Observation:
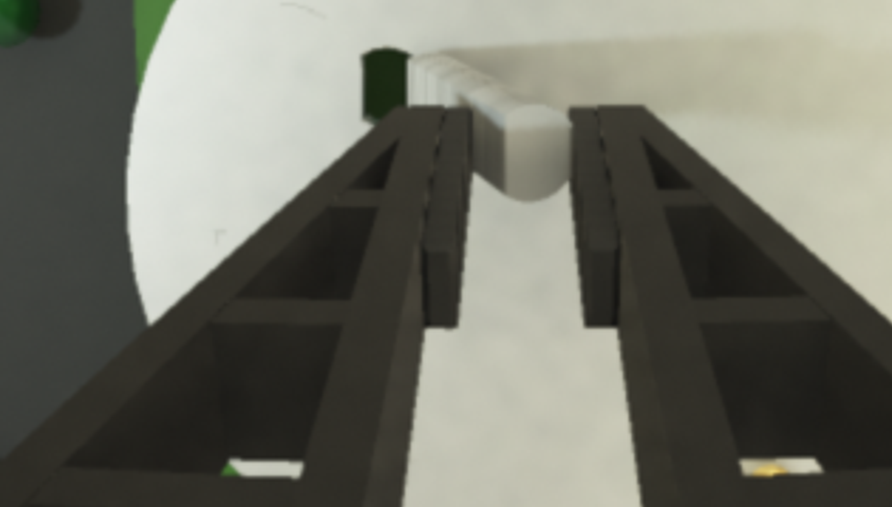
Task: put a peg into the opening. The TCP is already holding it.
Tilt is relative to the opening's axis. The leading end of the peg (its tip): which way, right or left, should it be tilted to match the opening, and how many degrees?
Right, 20°
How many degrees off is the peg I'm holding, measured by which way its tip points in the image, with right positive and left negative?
-20°
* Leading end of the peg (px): (429, 91)
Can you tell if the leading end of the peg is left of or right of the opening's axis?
Right
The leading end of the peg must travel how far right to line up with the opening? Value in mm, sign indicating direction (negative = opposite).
-5
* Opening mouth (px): (386, 88)
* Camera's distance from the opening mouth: 13.9 cm
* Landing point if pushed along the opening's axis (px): (430, 88)
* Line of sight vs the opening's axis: 11°
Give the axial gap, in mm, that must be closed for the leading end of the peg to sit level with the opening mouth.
Can't tell exactly when looking along the axis: roughly 0 to 12 mm. A look from the side would help.
